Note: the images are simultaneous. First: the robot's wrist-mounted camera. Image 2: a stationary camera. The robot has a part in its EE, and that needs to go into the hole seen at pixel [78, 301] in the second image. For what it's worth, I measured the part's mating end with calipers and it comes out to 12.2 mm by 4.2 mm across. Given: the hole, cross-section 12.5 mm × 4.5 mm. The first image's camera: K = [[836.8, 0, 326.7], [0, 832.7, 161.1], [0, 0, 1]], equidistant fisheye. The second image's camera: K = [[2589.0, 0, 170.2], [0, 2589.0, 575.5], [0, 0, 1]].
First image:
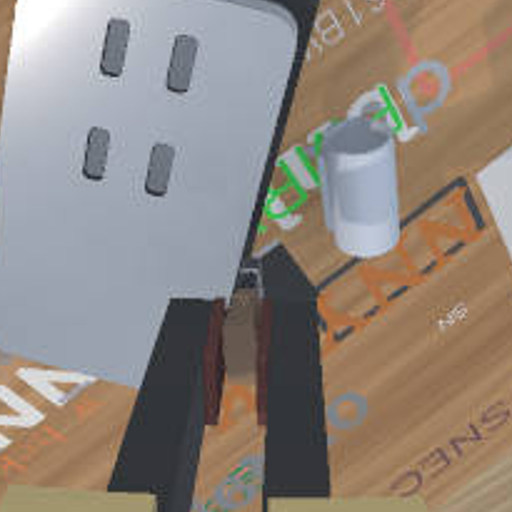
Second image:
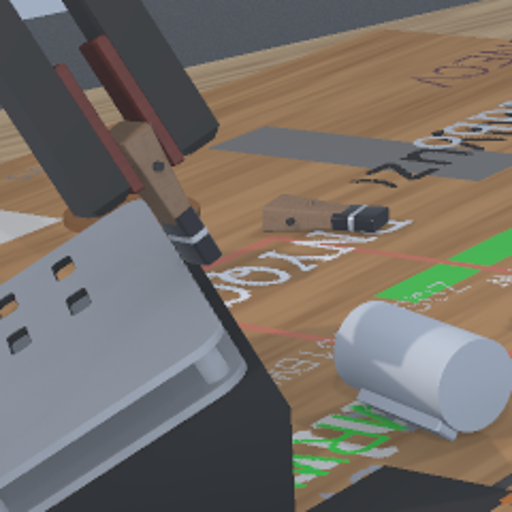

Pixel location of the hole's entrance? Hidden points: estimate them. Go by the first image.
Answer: (159, 170)

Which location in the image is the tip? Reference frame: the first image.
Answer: (253, 278)

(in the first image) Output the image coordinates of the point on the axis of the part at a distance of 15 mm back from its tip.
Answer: (247, 314)

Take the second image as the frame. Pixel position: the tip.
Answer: (203, 257)

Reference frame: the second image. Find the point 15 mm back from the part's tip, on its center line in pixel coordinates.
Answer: (163, 195)

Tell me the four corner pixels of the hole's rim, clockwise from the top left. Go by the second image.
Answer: (65, 298), (83, 286), (91, 304), (72, 316)

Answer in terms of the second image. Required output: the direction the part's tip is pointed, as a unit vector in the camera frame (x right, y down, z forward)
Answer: [0.52, 0.75, 0.40]

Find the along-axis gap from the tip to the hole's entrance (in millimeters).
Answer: 0.2

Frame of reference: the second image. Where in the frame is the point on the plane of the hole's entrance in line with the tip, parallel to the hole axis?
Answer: (204, 258)

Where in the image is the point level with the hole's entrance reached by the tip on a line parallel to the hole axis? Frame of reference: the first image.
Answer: (253, 278)

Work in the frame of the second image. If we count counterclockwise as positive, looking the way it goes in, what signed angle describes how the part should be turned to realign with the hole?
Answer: -18°

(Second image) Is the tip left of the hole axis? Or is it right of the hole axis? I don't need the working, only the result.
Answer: Right

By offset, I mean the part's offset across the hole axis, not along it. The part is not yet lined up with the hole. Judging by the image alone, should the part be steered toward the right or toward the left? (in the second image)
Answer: Toward the left

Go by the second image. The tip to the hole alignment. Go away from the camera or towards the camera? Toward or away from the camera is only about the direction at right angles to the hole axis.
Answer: Away

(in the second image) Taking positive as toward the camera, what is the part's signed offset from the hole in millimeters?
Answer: +22.1 mm

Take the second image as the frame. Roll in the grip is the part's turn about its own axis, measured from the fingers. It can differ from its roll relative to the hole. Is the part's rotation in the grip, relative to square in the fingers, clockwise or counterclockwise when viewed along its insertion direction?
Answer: Counterclockwise

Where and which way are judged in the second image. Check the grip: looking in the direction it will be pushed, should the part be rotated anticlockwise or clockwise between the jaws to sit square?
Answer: It should be rotated clockwise between the jaws.

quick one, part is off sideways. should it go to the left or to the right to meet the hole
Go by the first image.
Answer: to the left

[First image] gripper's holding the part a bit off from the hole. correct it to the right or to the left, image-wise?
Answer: to the left
